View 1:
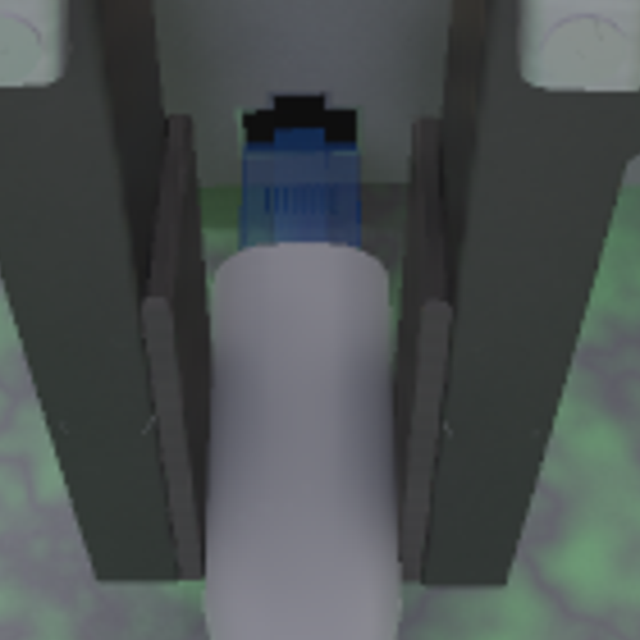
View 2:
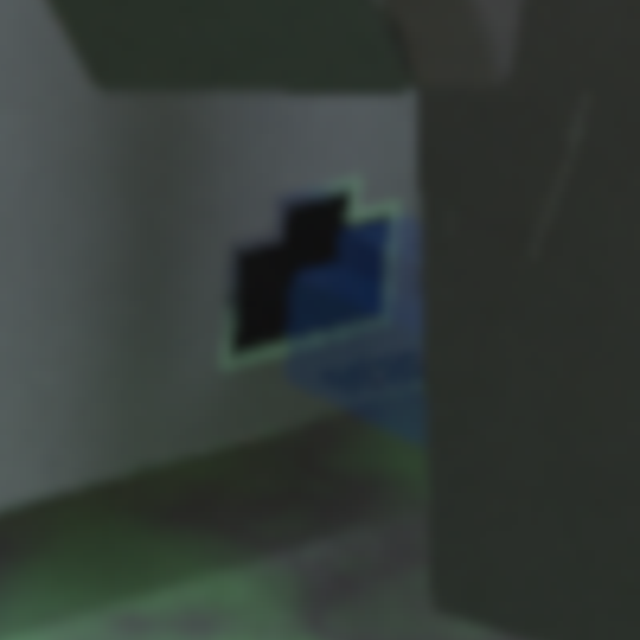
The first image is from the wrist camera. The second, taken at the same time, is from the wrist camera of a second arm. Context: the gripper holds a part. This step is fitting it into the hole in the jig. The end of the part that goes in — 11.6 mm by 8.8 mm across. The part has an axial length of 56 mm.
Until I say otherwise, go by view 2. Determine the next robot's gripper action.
It's lined up and straight, so slide it straight in.
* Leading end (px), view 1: [300, 162]
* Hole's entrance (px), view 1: [300, 131]
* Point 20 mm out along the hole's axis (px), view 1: [300, 284]
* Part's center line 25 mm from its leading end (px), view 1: [301, 365]
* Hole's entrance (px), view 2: [311, 283]
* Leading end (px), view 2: [362, 307]
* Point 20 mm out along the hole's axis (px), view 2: [547, 395]
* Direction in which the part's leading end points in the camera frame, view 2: [-0.81, -0.31, 0.51]
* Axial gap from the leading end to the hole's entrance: 4.4 mm
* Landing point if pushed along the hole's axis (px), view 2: [311, 283]
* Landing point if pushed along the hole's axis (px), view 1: [300, 131]
